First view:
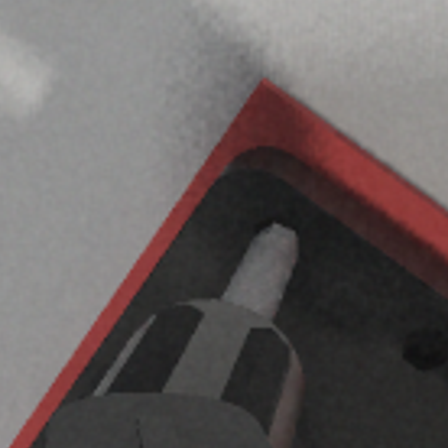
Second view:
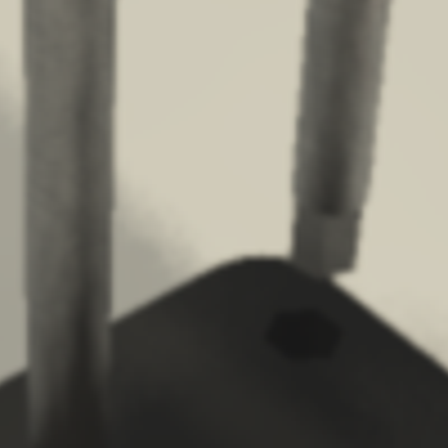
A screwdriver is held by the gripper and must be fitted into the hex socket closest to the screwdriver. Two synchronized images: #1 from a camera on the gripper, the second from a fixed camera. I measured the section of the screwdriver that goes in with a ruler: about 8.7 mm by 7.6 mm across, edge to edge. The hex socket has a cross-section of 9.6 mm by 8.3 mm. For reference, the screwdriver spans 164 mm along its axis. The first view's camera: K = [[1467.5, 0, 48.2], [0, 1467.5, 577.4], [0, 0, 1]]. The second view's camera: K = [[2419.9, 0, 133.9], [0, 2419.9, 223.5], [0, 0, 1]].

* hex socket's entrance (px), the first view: (275,239)
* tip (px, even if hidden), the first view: (276,245)
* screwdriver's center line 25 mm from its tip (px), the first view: (261,278)
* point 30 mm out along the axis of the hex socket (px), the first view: (257,276)
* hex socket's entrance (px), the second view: (303,334)
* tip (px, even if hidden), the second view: (323,258)
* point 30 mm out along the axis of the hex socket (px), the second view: (322,133)
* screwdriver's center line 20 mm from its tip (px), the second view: (337,119)
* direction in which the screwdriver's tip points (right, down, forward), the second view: [-0.02, 0.76, 0.65]
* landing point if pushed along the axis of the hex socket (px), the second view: (316,329)
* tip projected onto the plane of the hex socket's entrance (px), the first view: (282,233)
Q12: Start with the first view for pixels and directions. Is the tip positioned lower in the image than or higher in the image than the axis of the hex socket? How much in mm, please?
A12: 1.3 mm higher
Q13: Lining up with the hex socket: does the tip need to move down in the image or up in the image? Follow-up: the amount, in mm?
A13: 1.3 mm down
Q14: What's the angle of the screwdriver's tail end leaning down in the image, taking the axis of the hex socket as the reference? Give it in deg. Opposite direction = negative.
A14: 0
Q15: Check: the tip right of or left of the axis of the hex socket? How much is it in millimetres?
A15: 1.2 mm right
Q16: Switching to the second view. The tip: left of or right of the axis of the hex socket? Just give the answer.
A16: right
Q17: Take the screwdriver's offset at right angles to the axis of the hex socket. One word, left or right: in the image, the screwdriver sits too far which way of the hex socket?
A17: right
